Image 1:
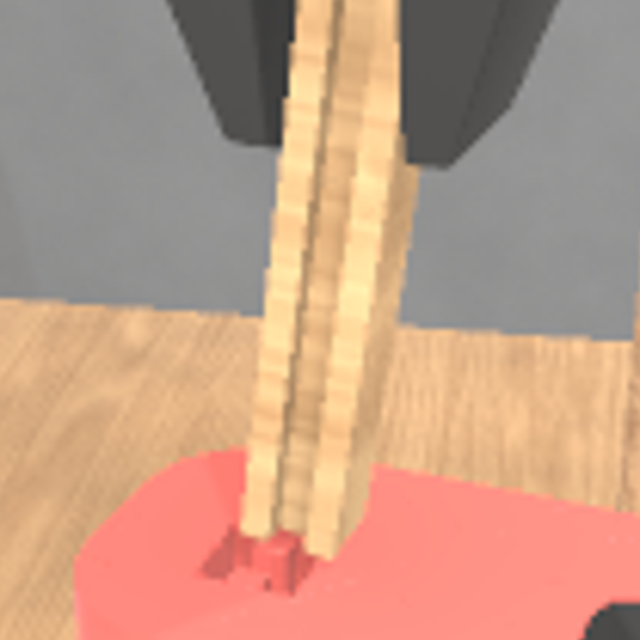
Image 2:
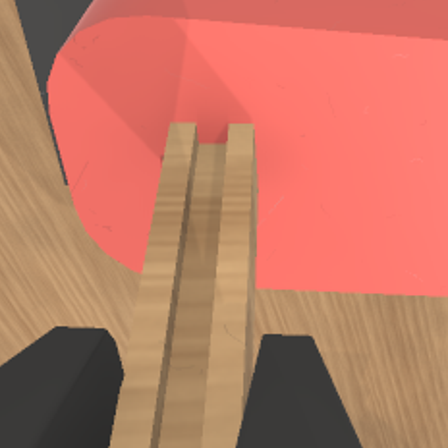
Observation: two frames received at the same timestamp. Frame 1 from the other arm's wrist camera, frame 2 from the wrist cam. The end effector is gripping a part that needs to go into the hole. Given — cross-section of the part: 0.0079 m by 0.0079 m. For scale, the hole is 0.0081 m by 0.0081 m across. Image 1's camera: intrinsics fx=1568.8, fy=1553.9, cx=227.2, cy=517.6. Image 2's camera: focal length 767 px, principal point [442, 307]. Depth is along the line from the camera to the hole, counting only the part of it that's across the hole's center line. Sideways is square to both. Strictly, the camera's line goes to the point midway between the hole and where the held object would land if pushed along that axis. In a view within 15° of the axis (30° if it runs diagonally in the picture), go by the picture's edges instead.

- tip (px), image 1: [303, 524]
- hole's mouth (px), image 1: [262, 558]
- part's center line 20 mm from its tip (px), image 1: [334, 299]
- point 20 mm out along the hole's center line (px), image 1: [264, 325]
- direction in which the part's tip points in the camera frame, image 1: [-0.09, 0.84, 0.53]
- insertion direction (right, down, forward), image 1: [0.00, 0.87, 0.50]
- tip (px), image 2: [216, 157]
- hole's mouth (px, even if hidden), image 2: [206, 192]
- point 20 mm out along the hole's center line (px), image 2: [168, 326]
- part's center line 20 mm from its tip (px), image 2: [202, 292]
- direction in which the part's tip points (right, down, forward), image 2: [-0.15, -0.69, 0.70]
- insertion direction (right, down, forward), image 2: [-0.06, -0.69, 0.72]
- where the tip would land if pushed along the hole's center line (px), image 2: [217, 152]
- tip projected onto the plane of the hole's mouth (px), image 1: [303, 533]

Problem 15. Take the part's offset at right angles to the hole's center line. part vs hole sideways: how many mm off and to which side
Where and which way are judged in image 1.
3.3 mm, right

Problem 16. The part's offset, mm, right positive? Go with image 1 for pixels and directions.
3.3 mm

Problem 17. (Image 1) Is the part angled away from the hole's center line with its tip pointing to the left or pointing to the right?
left

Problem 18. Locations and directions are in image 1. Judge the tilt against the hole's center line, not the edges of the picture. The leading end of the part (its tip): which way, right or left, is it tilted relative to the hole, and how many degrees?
Left, 5°

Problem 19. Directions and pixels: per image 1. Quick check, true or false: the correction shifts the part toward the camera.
True

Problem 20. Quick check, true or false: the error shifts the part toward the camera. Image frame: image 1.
False

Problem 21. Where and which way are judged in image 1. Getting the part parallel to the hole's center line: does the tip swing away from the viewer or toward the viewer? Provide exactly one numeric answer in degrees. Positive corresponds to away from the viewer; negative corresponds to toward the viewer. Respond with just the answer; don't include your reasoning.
-2

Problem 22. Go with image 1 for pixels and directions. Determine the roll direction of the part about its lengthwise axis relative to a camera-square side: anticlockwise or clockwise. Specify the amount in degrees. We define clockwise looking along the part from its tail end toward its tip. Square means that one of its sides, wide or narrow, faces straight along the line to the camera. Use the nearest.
Hard to tell from this view: probably between 29° clockwise and 0°. I'd look again from closer, or from another side.
